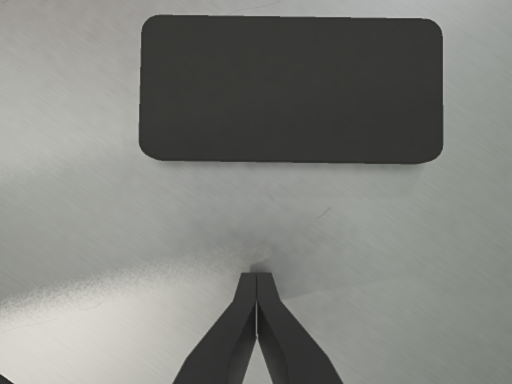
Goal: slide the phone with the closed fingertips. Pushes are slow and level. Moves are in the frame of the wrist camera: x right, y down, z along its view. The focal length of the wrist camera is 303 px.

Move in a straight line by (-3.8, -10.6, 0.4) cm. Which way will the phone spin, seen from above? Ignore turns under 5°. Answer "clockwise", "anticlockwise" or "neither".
clockwise
